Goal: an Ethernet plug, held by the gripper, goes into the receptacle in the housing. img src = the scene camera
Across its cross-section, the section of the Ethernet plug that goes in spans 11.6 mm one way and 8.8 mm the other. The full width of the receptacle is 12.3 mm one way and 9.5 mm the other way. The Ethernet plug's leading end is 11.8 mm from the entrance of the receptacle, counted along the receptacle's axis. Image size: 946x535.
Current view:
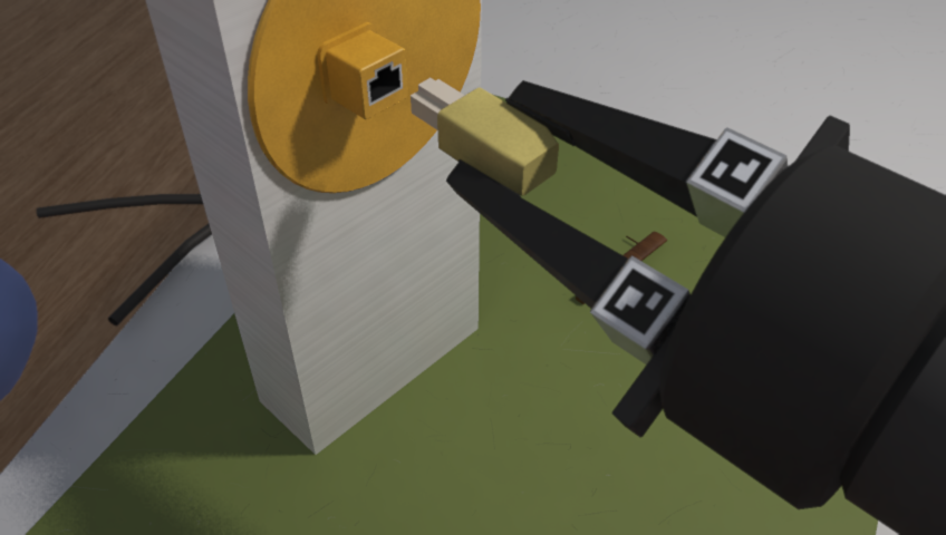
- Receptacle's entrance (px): (385, 84)
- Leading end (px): (424, 95)
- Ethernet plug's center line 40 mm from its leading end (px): (520, 156)
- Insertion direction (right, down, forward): [-0.71, -0.49, 0.50]
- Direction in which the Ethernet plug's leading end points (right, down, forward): [-0.70, -0.53, 0.48]
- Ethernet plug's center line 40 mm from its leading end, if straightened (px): (522, 151)

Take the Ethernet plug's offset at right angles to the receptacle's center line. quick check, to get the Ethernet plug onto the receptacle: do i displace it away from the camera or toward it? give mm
toward the camera, 4.6 mm

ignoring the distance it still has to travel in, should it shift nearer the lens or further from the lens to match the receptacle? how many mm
nearer the lens, 4.6 mm

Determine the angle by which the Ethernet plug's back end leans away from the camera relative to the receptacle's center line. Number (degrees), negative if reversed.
1

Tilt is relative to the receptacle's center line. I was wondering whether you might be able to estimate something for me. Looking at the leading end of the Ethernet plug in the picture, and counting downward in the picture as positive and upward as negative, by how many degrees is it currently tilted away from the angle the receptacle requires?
-2°

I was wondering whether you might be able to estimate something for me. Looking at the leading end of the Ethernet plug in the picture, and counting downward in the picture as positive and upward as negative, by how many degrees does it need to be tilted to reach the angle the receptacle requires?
+2°
